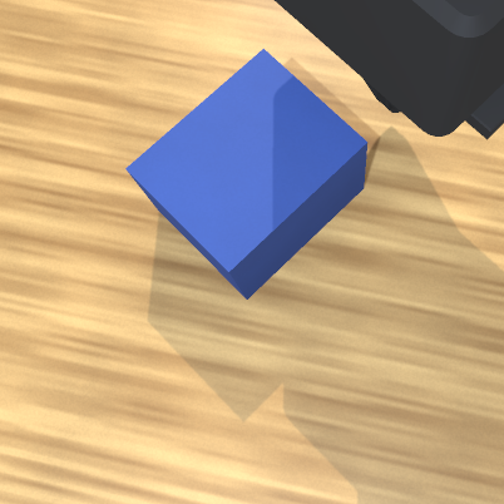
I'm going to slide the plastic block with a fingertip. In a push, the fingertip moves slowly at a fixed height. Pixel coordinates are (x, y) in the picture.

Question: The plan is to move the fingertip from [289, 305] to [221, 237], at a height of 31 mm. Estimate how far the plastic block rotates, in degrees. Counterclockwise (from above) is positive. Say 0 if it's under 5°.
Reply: -23
